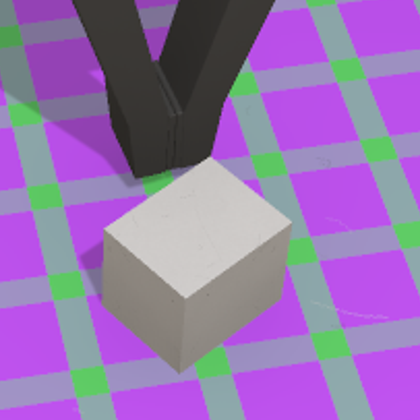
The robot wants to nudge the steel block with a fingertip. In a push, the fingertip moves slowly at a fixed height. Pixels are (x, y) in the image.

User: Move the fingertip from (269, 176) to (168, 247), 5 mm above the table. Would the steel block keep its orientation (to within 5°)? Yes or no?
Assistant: No
